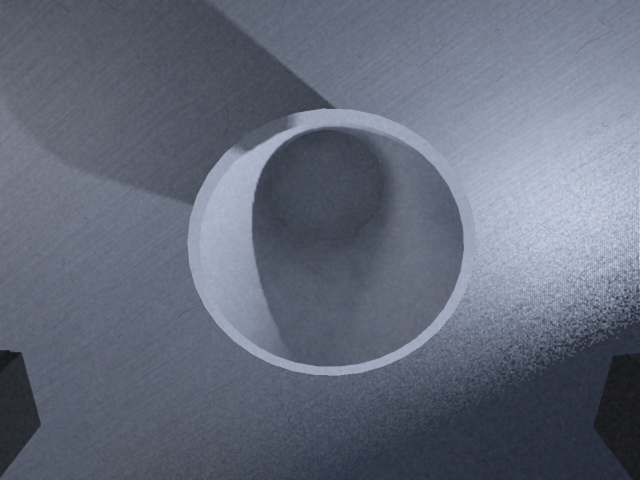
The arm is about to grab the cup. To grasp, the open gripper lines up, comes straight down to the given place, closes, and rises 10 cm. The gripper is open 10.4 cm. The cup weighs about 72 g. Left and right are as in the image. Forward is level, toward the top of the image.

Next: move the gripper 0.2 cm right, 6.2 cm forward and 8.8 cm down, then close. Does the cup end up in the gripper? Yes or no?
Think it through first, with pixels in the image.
Open fingertips: (158, 42) and (490, 44)
Their height above the table: 5.8 cm
Way in: clear.
Between the pads: nothing. They close 0.9 cm to the side of it.
Answer: No

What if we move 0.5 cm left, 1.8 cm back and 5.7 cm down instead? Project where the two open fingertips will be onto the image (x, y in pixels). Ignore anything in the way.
(136, 314) and (469, 316)

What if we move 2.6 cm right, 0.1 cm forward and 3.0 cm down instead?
(210, 302) and (638, 304)

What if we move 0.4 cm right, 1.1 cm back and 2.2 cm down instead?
(116, 364) and (555, 366)
